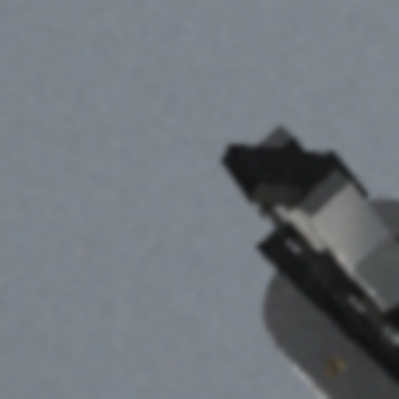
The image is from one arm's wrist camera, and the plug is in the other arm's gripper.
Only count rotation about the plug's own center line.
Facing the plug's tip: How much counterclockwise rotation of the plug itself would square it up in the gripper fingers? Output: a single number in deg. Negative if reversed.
+10

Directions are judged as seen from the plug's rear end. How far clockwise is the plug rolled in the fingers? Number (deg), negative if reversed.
-10

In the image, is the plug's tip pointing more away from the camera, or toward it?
Toward

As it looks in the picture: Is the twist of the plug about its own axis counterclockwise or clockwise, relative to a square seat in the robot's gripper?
Clockwise

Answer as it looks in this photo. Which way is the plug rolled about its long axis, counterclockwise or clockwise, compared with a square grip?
Clockwise
